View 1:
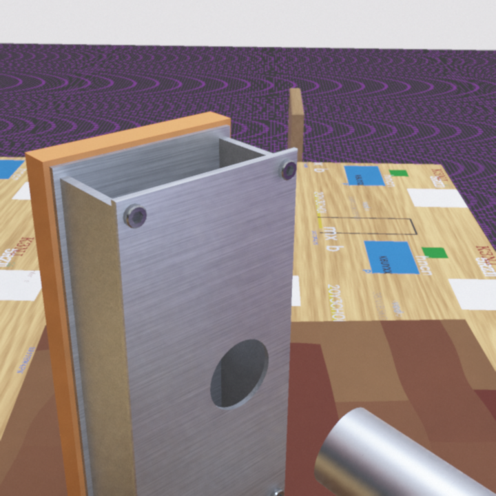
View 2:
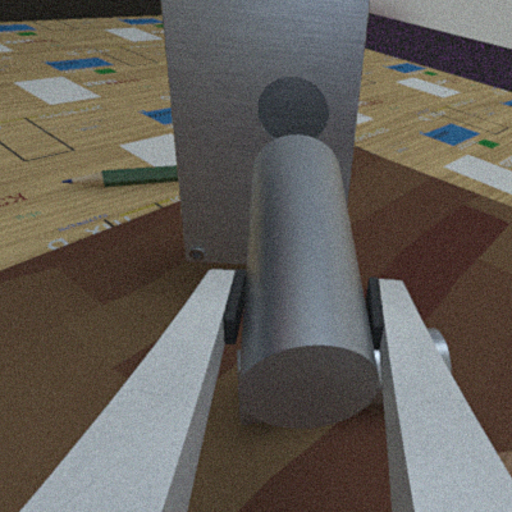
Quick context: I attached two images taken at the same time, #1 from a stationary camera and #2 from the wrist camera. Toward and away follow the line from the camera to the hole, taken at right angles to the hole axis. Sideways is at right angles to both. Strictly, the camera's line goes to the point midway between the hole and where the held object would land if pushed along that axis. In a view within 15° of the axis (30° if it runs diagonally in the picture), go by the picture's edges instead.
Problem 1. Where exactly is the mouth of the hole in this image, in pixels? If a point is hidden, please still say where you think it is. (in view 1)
(240, 374)
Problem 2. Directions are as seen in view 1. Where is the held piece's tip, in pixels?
(341, 445)
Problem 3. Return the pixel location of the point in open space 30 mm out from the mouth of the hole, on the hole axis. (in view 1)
(302, 417)
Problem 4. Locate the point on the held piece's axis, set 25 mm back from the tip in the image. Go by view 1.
(410, 492)
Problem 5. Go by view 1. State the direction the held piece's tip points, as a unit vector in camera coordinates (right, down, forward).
[-0.71, -0.39, 0.58]
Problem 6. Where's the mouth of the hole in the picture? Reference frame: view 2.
(293, 112)
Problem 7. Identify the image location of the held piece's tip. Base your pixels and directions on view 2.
(297, 173)
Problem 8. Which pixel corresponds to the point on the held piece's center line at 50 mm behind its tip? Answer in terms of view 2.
(304, 288)
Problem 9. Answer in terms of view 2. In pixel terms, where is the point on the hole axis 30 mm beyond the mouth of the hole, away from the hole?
(289, 143)
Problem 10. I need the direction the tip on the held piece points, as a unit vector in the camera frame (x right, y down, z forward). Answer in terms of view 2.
[-0.15, -0.63, 0.76]
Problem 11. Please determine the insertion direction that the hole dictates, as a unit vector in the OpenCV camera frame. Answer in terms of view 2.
[-0.09, -0.55, 0.83]
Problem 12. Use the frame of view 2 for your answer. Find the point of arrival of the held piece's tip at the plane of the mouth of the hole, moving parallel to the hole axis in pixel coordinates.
(301, 123)
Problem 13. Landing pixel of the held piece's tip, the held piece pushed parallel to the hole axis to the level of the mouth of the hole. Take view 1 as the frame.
(247, 381)
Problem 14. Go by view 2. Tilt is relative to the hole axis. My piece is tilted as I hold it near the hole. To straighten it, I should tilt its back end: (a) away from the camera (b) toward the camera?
b
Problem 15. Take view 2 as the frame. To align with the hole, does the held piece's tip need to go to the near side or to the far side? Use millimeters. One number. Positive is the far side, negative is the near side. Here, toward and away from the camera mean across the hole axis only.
-3.9
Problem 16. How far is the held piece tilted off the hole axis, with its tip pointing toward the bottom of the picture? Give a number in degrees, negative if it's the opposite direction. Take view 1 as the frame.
-0.9
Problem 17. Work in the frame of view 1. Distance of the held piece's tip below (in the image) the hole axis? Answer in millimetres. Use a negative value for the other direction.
+0.4
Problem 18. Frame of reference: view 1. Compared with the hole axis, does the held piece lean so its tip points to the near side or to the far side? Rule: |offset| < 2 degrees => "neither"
Near side
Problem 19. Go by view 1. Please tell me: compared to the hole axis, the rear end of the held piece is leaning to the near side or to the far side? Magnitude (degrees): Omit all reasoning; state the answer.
Far side, 7.2 degrees
